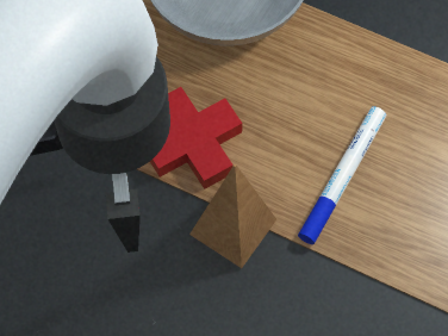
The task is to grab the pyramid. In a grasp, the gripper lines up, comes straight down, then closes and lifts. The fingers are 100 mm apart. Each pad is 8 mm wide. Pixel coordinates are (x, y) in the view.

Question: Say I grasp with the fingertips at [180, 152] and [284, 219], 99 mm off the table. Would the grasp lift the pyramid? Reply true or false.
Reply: true
